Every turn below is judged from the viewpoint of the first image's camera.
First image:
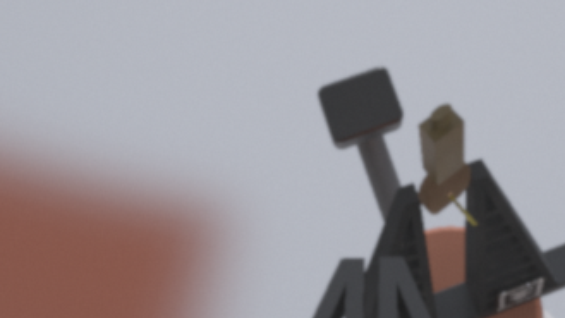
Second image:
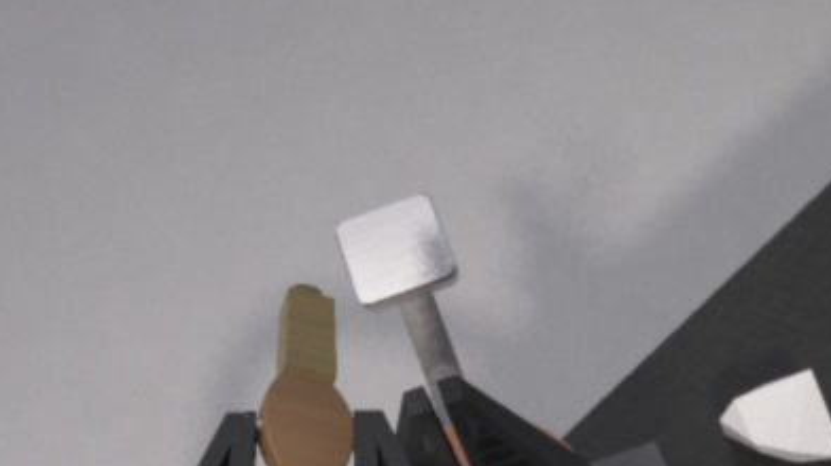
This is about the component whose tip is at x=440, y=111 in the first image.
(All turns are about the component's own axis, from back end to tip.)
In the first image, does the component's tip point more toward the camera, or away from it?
toward
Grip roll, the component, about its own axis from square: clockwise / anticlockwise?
anticlockwise
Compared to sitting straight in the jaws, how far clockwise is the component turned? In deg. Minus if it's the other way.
-18.2
